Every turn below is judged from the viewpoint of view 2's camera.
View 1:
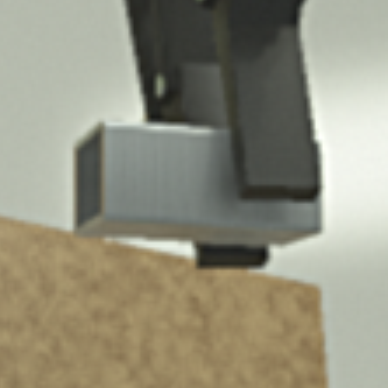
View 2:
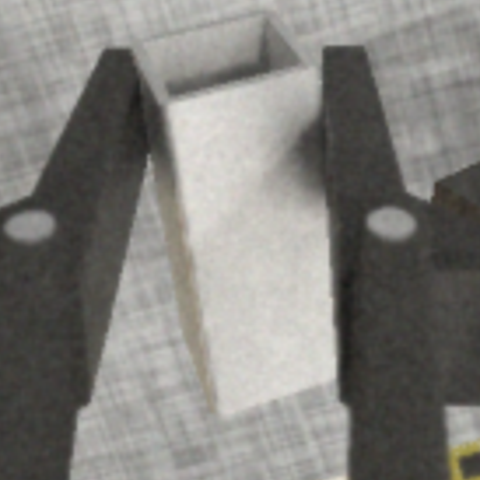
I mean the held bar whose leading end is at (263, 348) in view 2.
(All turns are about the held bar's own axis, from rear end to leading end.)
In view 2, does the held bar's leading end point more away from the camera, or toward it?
Away
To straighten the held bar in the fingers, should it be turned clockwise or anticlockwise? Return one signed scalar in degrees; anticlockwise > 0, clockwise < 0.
-18
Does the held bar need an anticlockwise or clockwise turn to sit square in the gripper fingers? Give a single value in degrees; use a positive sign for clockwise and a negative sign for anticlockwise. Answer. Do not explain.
18
